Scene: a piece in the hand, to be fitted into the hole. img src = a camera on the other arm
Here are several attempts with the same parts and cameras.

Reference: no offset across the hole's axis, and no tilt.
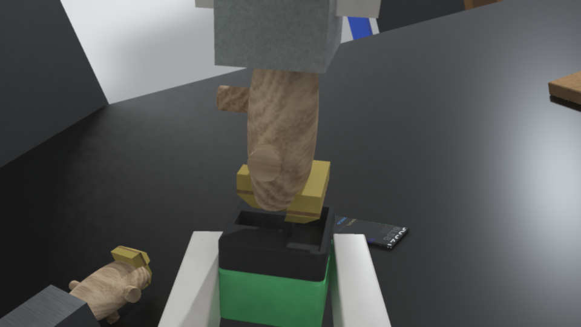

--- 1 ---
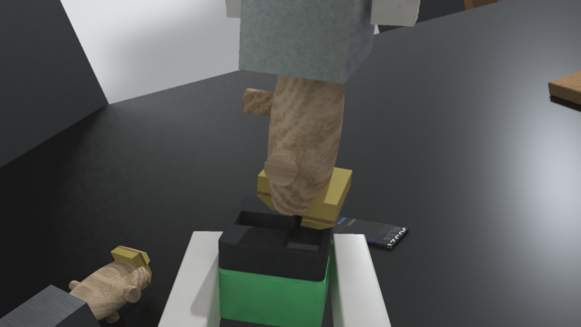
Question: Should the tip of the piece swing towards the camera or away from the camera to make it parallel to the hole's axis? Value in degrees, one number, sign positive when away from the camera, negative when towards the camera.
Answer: 0
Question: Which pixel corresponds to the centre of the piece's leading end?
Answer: [299, 211]
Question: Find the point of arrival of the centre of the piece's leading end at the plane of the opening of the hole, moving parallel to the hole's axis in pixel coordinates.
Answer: [299, 221]

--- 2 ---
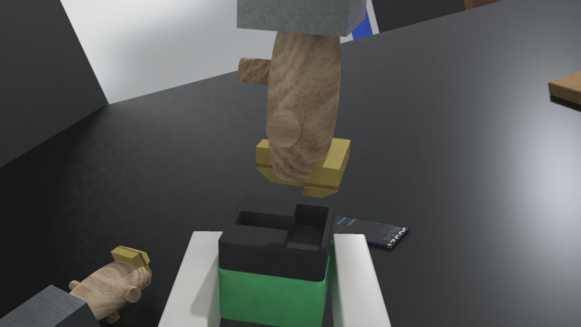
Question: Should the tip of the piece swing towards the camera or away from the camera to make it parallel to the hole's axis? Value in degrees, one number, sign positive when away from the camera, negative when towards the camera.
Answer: 1
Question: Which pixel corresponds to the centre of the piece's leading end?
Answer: [299, 182]
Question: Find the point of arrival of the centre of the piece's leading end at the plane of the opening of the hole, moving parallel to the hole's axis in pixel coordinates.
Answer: [297, 219]
